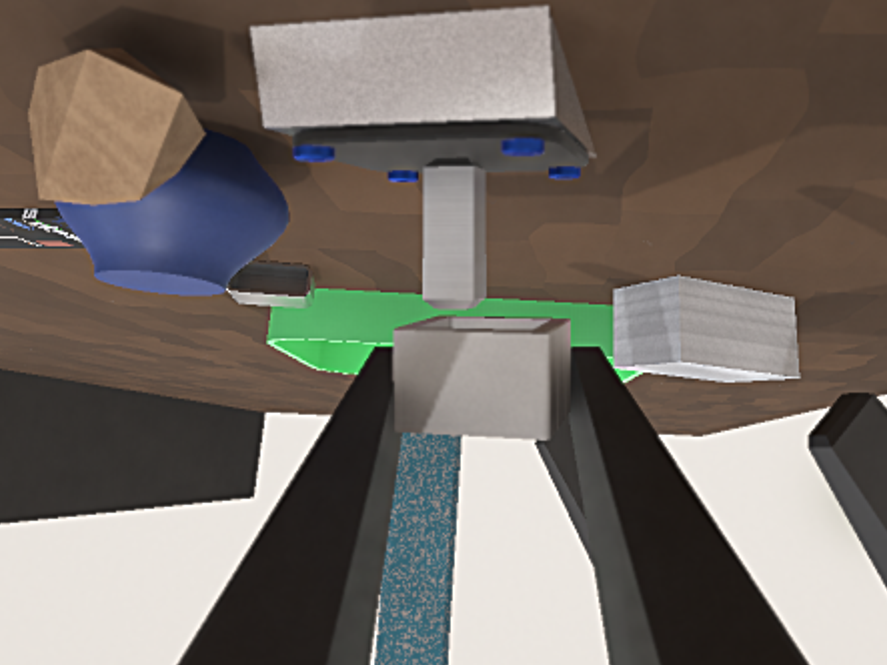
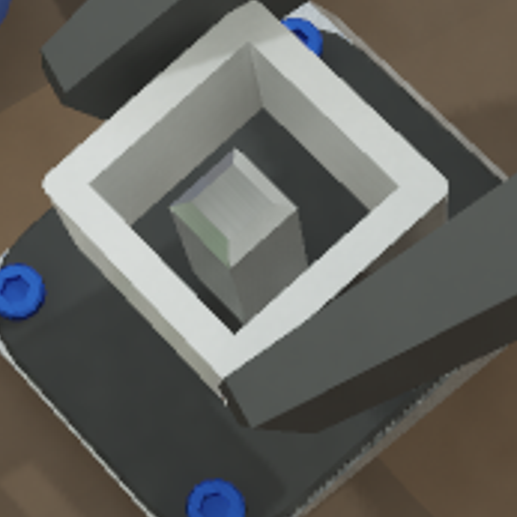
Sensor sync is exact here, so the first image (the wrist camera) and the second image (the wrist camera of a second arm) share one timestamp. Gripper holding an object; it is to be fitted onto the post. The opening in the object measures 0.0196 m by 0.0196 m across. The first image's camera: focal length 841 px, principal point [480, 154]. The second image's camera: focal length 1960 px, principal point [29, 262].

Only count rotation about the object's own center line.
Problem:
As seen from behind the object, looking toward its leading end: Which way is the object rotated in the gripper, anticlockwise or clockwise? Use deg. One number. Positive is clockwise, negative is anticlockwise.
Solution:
-14

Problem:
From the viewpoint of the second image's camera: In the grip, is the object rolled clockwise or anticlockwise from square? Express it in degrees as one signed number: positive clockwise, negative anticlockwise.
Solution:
-14

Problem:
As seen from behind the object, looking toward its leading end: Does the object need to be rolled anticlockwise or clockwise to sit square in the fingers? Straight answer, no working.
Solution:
Clockwise

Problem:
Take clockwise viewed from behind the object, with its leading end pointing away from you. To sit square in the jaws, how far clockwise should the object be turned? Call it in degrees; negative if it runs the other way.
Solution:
14
